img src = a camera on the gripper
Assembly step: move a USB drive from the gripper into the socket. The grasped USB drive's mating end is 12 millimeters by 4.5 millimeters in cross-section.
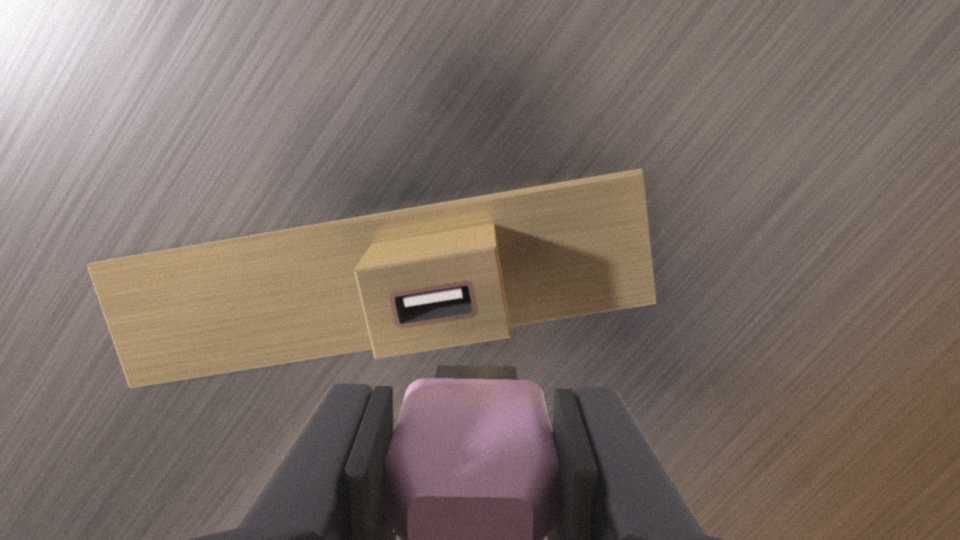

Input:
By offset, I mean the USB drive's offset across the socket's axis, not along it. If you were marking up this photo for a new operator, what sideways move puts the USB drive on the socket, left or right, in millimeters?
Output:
Left, 8 mm

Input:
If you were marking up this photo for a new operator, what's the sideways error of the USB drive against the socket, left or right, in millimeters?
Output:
Right, 8 mm

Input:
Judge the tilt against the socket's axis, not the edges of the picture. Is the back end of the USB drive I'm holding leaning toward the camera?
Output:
Yes.

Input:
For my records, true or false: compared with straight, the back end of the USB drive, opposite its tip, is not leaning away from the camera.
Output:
True

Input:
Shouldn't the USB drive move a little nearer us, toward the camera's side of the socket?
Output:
Yes

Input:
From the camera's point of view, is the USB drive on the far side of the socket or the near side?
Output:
The far side

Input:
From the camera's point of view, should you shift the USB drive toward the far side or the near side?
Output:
The near side

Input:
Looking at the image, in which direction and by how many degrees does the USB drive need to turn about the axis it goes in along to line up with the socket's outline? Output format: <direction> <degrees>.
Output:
counterclockwise 11
